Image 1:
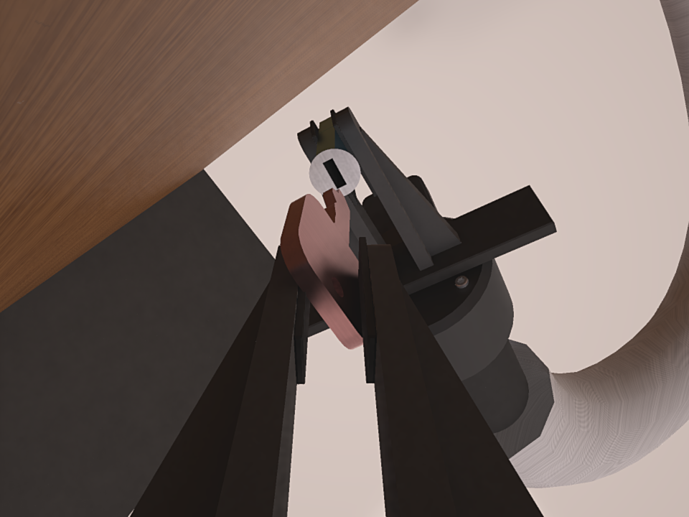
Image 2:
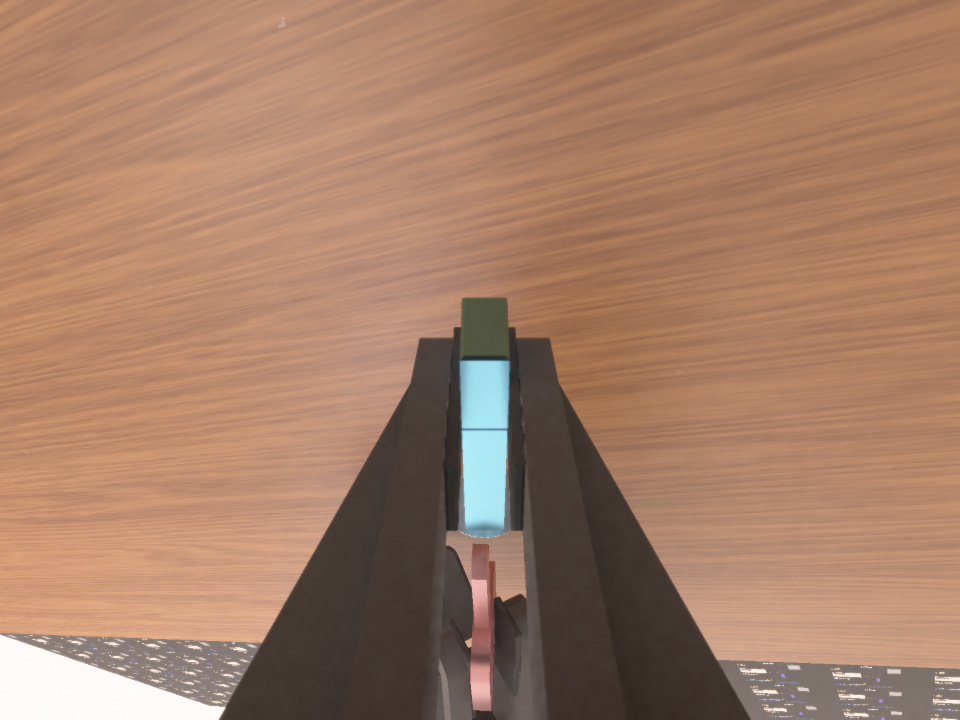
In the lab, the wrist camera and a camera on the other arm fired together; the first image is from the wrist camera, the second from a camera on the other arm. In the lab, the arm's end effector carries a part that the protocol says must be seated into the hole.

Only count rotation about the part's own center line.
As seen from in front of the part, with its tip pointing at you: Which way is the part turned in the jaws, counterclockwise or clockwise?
clockwise
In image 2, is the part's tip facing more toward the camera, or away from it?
toward
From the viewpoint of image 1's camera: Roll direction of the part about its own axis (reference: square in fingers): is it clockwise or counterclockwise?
counterclockwise
